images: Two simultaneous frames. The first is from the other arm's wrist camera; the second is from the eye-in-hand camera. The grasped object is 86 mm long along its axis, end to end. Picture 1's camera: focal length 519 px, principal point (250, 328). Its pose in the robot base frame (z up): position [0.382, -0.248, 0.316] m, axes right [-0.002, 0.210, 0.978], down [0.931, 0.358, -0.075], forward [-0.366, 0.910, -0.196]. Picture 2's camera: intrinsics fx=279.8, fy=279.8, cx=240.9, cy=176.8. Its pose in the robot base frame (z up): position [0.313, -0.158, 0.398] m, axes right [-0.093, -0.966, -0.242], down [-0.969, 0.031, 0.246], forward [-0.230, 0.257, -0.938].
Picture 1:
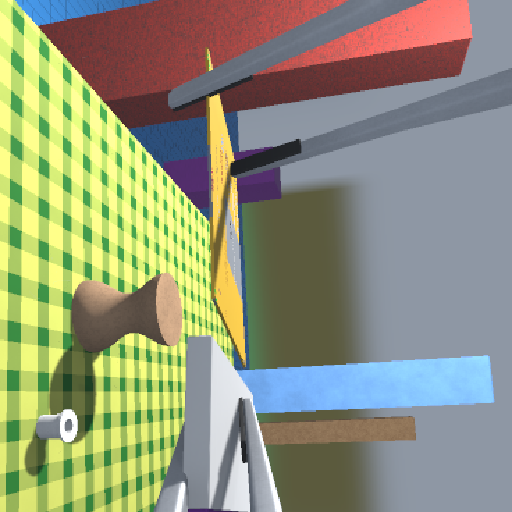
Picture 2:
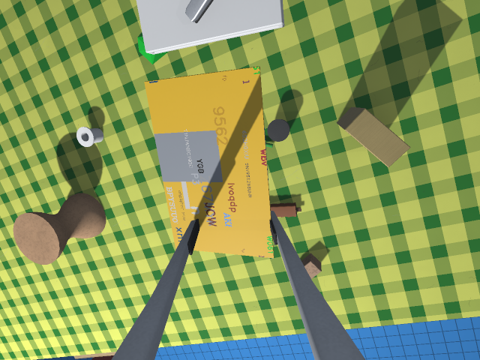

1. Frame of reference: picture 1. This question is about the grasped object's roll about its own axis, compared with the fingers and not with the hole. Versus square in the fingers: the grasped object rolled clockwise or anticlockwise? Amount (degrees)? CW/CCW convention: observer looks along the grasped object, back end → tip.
20.1 deg anticlockwise
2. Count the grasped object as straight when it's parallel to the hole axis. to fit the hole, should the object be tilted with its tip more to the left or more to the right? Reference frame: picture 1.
left
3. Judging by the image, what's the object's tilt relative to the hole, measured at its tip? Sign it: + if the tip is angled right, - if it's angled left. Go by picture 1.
2.3°
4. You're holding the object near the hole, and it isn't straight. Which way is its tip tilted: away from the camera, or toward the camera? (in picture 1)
toward
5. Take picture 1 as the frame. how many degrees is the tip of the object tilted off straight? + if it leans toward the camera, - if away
+2.6°
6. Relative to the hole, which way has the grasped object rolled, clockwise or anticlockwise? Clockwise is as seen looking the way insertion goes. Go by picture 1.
anticlockwise
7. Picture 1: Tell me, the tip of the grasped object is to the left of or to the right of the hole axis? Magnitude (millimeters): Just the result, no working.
1.4 mm right
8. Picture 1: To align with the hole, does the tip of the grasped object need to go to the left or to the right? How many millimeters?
1.4 mm left
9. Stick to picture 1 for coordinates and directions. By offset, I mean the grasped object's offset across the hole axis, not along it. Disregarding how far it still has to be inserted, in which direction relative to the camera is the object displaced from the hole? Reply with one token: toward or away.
away
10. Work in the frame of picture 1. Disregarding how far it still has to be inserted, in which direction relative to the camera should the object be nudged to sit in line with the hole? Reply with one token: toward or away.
toward
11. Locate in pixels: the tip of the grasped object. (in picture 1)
(231, 339)
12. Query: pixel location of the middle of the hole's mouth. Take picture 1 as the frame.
(226, 370)
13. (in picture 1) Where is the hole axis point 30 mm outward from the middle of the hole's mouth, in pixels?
(227, 270)
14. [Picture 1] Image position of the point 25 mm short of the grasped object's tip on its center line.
(228, 264)
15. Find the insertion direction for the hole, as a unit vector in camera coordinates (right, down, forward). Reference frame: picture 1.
[0.01, 0.94, -0.35]
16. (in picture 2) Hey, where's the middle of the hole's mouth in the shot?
(211, 40)
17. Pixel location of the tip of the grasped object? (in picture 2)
(197, 74)
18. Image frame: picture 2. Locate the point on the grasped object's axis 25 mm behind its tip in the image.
(205, 133)
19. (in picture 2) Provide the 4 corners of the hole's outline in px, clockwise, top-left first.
(155, 52), (274, 26), (275, 27), (156, 52)
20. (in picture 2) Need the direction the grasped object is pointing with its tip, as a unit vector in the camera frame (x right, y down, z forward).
[-0.10, -0.95, -0.29]
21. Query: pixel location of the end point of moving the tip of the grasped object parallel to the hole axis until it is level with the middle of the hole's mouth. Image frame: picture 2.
(193, 44)
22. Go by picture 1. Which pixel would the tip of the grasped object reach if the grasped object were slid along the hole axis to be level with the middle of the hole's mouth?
(231, 378)
